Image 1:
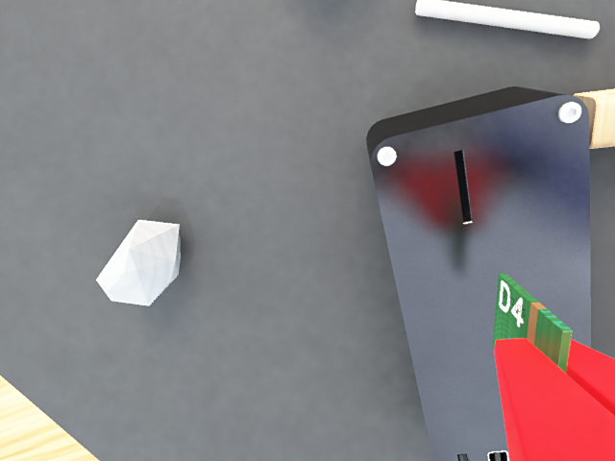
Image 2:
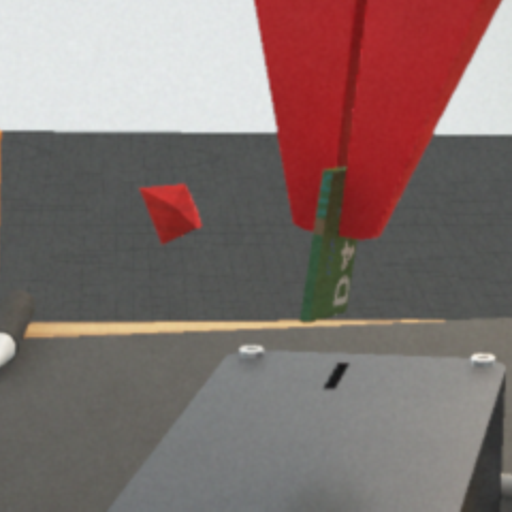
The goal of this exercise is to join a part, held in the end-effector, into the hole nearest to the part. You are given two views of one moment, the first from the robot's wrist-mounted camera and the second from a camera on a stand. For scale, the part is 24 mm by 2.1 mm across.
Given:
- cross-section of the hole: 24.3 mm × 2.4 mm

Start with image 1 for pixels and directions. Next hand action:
Swing the part's rear end 5 degrees left and 6 degrees down in the image, pivoting on its leading end. Roll it 11 degrees counterclockwise, as seen from its rear end. Move the part 0.0098 m left and 0.0317 m up in the image. Then push it straight in.
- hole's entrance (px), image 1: (463, 188)
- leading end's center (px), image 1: (498, 310)
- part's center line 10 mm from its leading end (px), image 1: (514, 327)
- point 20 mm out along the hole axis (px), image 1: (482, 209)
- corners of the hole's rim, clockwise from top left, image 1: (454, 152), (462, 150), (471, 221), (464, 223)
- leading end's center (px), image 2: (323, 317)
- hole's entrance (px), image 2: (336, 376)
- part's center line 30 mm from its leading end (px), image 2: (345, 177)
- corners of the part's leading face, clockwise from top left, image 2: (299, 322), (336, 310), (346, 312), (309, 324)
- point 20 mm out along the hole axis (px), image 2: (339, 288)
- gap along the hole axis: 0.0208 m
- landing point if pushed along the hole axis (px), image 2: (319, 413)
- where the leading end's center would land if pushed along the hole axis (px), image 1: (478, 276)
